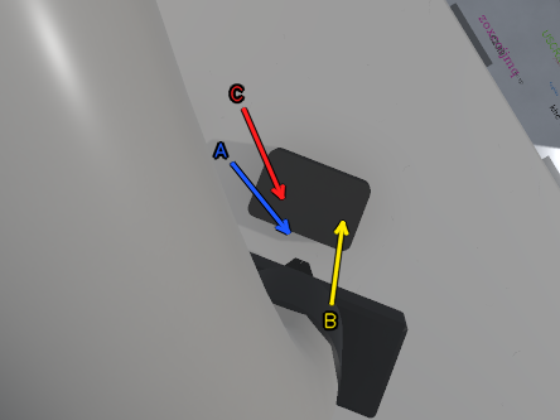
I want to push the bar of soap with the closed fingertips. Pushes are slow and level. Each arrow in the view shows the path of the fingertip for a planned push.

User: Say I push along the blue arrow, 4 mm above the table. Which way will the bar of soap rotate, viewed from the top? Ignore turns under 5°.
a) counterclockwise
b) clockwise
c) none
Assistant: a

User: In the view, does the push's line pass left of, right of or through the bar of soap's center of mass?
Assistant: Left of it

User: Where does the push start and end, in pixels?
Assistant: From (232, 163) to (287, 232)
